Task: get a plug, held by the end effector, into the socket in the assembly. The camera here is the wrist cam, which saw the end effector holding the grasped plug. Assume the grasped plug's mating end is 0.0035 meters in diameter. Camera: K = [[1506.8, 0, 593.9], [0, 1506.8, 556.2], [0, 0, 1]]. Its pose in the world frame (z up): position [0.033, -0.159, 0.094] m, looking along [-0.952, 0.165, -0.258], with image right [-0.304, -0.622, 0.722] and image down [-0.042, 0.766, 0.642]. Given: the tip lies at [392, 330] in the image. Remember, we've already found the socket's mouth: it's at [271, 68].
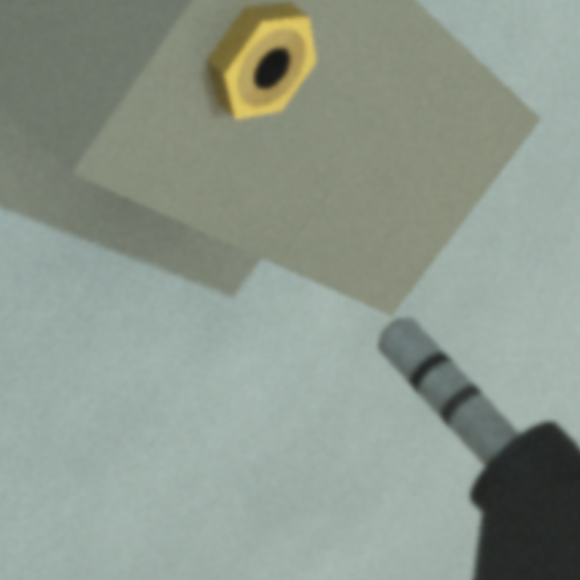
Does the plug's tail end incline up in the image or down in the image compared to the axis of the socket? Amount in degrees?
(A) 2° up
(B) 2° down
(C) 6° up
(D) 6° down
D

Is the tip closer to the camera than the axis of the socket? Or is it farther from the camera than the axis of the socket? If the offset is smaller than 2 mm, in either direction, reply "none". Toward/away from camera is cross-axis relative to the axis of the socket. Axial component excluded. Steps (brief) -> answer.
Tip at [392, 330], socket at [271, 68]
Gap along the axis ≈ 22.2 mm
Pushed straight in, it lands at [195, 158]
Its miss has a component of 2.1 px closer to the camera
Scale that way ≈ 7.99 px/mm
Offset = 2.1 / 7.99 = 0.3 mm
So: none

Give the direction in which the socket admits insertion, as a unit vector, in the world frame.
[0.00, 0.00, -1.00]

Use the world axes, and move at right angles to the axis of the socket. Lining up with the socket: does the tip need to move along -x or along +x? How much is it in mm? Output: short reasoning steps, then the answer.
Move down in the image ≈ -9.1 mm, along [0.10, 0.99, 0.00]
Move farther from the camera ≈ 0.3 mm, along [-0.99, 0.10, 0.00]
x: -9.1 × 0.1 + 0.3 × -0.99 = -1.2 mm
So: -x, 1.2 mm

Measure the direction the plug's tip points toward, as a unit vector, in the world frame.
[0.00, -0.10, -1.00]

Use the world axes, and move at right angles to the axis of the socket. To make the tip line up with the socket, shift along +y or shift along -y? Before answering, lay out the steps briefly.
Move down in the image ≈ -9.1 mm, along [0.10, 0.99, 0.00]
Move farther from the camera ≈ 0.3 mm, along [-0.99, 0.10, 0.00]
y: -9.1 × 0.99 + 0.3 × 0.1 = -9.0 mm
So: -y

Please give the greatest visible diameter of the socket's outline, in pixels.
49 px

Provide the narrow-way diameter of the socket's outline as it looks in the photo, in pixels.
30 px

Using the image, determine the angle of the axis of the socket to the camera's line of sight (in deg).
55°

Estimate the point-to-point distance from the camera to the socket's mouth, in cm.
12.5 cm
